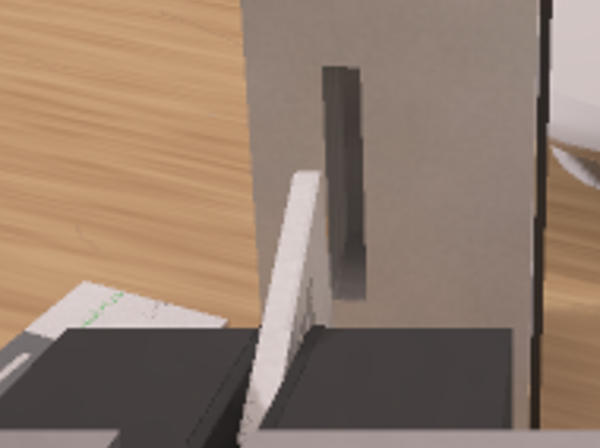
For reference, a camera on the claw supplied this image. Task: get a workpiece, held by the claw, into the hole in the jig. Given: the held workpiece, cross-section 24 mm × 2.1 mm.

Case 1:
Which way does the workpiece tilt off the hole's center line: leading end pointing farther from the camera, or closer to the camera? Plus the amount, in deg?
2° closer
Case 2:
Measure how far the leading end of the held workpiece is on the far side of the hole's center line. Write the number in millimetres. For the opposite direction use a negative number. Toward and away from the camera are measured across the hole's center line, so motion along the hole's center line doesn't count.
+0.1
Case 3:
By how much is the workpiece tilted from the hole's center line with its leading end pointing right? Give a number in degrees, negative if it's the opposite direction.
-3
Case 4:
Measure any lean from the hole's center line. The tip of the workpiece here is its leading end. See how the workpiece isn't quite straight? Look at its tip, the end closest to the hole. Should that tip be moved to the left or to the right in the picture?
Right
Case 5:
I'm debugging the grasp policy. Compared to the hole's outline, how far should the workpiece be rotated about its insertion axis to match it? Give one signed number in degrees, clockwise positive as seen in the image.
2°
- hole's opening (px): (345, 188)
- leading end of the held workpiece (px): (318, 291)
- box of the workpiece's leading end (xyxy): [294, 170, 341, 401]
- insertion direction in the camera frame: [0.00, -0.44, 0.90]
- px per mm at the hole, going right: 10.7
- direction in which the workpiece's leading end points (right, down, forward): [-0.04, -0.48, 0.88]
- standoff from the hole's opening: 17.1 mm
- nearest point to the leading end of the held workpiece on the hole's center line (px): (318, 290)
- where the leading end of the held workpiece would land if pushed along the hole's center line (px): (345, 189)
